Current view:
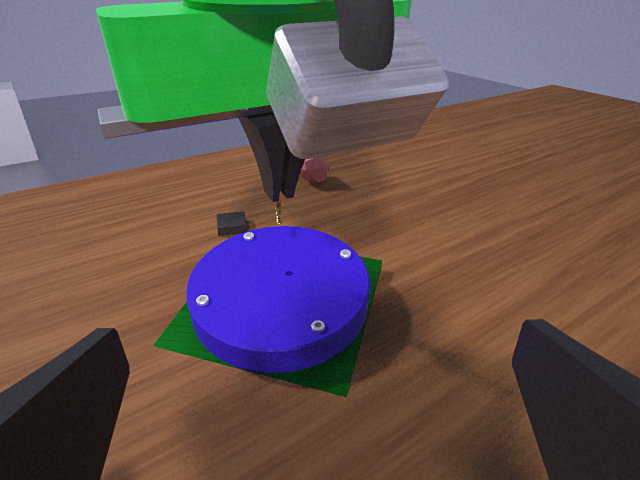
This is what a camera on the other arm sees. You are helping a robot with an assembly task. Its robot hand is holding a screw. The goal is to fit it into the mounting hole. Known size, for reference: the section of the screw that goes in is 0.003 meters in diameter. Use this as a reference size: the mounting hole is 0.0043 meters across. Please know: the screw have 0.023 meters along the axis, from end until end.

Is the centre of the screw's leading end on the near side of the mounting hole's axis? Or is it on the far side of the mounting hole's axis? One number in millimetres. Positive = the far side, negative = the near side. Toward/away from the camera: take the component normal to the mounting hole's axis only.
-0.1

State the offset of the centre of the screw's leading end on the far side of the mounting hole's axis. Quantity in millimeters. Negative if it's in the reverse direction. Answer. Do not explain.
-0.1

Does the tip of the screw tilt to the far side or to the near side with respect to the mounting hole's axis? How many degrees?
1 deg to the far side

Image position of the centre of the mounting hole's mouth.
(289, 273)

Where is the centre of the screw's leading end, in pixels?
(279, 222)

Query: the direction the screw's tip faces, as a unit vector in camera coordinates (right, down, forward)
[0.01, 0.80, 0.59]

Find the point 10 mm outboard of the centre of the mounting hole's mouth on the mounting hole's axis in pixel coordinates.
(288, 259)

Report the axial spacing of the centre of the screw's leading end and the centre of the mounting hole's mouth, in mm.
35.3

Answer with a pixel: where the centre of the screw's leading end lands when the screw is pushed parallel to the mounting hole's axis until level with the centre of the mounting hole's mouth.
(282, 273)

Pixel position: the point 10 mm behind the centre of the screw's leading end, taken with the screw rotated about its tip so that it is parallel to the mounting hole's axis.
(278, 206)
